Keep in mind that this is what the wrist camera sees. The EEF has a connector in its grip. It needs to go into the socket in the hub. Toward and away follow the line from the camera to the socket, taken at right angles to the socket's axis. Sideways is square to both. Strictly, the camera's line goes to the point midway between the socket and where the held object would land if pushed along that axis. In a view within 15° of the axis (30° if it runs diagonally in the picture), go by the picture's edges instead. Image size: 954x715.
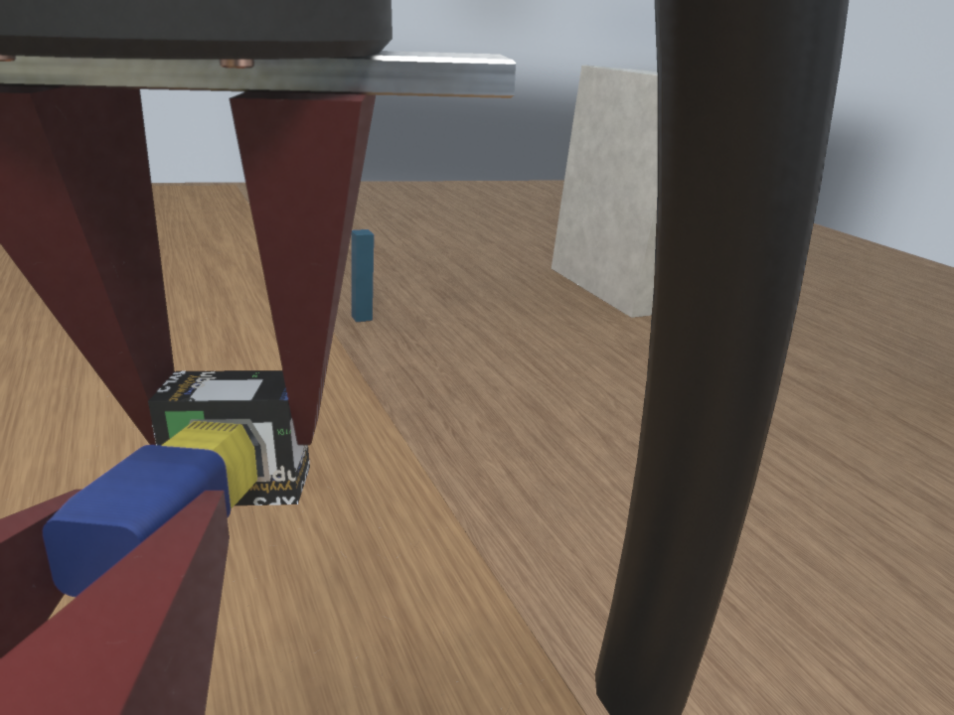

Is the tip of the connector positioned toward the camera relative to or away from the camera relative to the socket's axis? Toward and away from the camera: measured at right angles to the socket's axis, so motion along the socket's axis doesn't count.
toward
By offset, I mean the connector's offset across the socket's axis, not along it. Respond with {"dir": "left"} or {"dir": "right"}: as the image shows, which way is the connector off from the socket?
{"dir": "left"}
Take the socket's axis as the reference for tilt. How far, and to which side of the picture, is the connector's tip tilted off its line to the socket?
11° to the right
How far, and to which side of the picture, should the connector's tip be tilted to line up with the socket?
11° to the left
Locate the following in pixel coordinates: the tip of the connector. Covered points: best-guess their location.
(221, 449)
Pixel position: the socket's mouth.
(224, 451)
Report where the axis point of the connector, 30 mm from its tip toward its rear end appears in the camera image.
(135, 527)
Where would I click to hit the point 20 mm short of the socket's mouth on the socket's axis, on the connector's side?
(194, 504)
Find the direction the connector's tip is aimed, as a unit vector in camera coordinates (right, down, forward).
[0.12, -0.31, 0.94]
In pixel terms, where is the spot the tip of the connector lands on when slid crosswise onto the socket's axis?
(222, 456)
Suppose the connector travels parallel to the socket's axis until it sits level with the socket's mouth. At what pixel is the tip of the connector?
(224, 445)
